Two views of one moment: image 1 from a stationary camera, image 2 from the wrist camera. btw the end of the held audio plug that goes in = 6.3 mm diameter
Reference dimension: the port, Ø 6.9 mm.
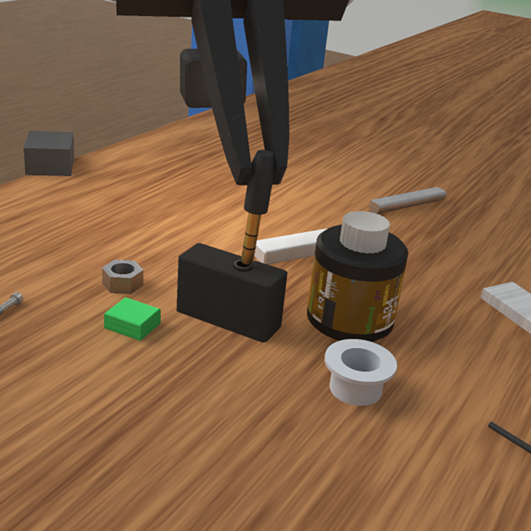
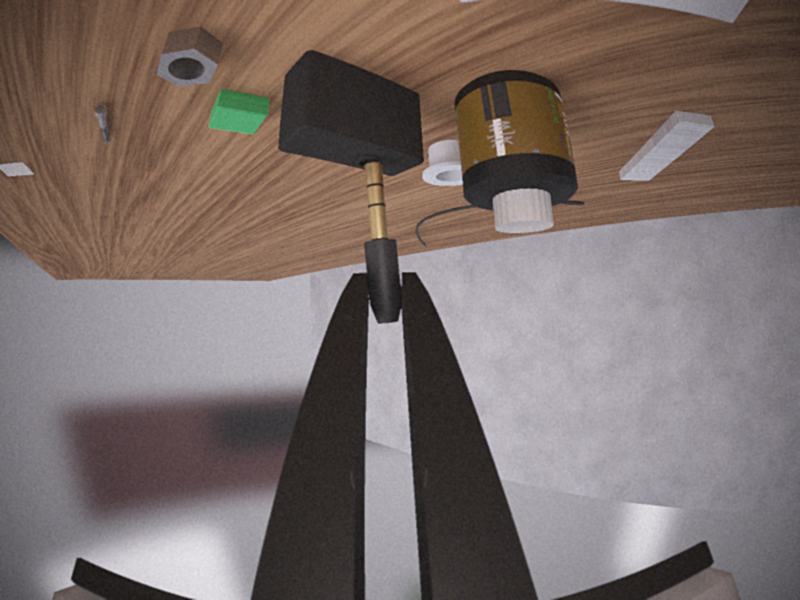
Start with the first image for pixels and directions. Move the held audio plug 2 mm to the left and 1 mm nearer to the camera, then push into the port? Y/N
No. Swing the held audio plug's tail end 4 deg to the left, pivoting on its tip. Then make that move, and guide it straight in.
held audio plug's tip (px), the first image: [246, 262]
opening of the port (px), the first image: [243, 264]
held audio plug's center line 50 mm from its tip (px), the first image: [262, 170]
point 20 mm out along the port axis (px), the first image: [246, 228]
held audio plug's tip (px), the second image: [372, 163]
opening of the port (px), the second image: [367, 163]
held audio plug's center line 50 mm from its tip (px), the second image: [385, 297]
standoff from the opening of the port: 0 mm
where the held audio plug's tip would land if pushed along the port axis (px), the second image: [372, 162]
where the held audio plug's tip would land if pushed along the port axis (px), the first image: [246, 263]
